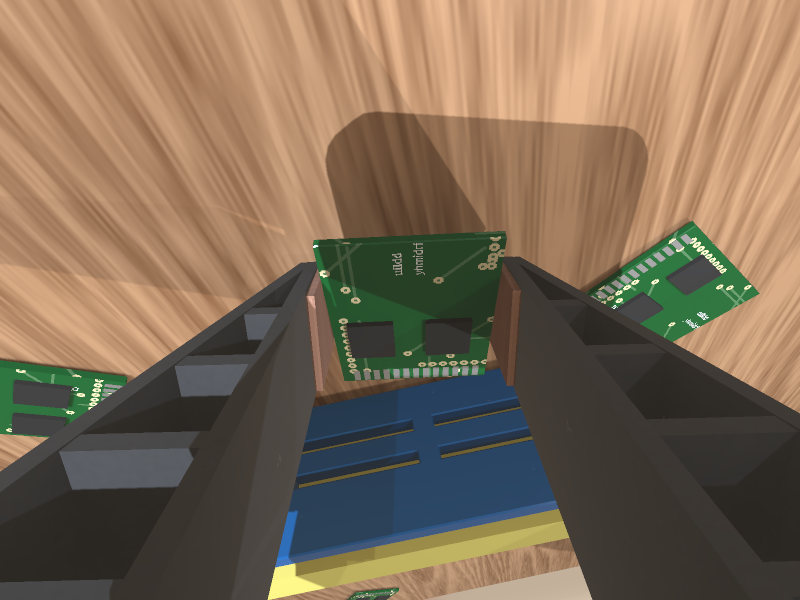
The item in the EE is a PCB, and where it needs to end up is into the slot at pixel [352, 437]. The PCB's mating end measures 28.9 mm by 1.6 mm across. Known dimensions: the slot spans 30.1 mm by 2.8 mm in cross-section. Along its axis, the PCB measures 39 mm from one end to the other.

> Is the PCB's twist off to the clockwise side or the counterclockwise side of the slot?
clockwise
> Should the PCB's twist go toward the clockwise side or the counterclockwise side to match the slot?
counterclockwise
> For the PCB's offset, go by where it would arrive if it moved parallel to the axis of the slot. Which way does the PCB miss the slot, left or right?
right
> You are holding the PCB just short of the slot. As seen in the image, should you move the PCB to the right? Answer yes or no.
No
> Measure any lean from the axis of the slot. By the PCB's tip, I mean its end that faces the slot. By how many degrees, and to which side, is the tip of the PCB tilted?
5.7° to the left
